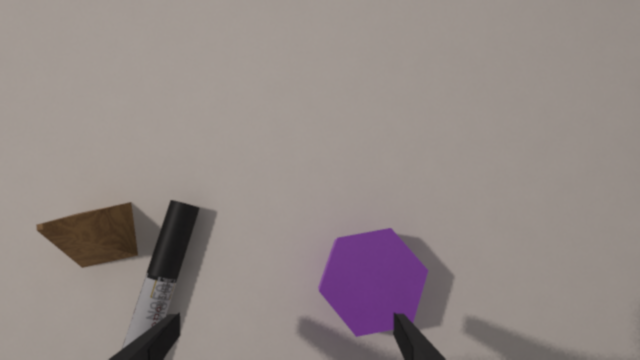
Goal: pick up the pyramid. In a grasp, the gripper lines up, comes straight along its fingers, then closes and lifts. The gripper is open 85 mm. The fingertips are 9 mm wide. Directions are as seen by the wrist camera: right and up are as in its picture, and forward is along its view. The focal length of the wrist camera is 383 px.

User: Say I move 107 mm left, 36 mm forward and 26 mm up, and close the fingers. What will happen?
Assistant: It's held firmly, and lifts cleanly.
